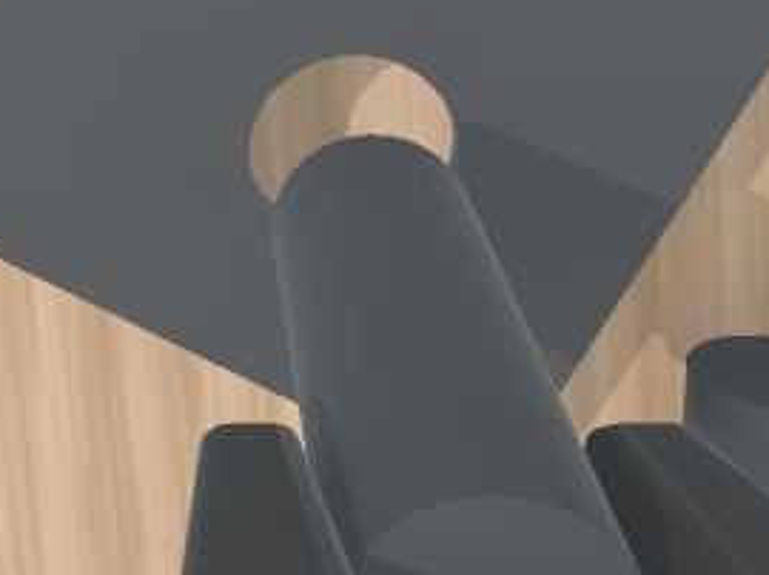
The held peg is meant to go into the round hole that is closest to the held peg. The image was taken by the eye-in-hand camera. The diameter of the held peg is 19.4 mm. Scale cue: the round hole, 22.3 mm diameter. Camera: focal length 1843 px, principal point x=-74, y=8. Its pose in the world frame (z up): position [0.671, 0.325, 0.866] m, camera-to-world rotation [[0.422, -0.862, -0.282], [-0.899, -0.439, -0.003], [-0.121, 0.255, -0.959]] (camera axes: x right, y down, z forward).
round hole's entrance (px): x=353, y=153
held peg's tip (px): x=371, y=227
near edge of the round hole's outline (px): x=324, y=59
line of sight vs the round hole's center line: 20°
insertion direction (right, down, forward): [0.12, -0.25, 0.96]
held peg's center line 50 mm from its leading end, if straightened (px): x=448, y=482
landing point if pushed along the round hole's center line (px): x=352, y=163
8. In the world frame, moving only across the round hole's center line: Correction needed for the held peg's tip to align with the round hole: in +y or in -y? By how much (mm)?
+y, 0.4 mm
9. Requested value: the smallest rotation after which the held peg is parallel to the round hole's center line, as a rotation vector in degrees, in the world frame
[0, 0, 0]
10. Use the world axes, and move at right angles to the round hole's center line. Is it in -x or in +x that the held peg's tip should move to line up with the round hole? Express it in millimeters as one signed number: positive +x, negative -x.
1.0
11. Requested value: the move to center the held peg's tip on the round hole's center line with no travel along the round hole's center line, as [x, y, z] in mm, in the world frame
[1.0, 0.4, 0.0]
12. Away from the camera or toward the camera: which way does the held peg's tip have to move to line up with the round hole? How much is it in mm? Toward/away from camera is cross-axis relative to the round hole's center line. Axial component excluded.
toward, 1.0 mm
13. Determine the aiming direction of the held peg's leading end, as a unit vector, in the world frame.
[0.00, 0.00, -1.00]
